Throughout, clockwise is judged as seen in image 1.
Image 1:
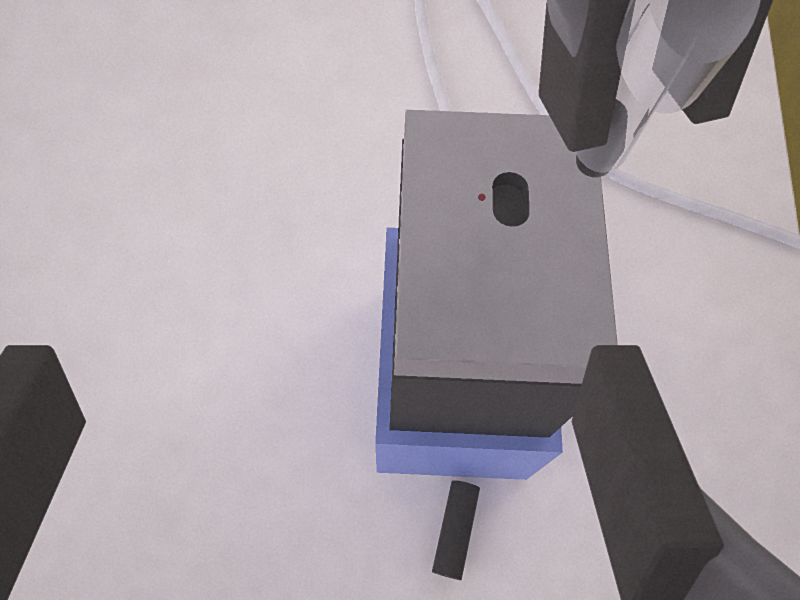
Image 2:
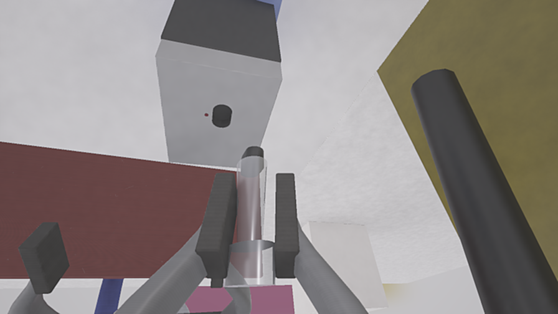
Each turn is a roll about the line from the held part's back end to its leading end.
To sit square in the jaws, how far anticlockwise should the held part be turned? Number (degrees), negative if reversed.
23
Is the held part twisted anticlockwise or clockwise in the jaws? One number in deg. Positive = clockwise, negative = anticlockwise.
23
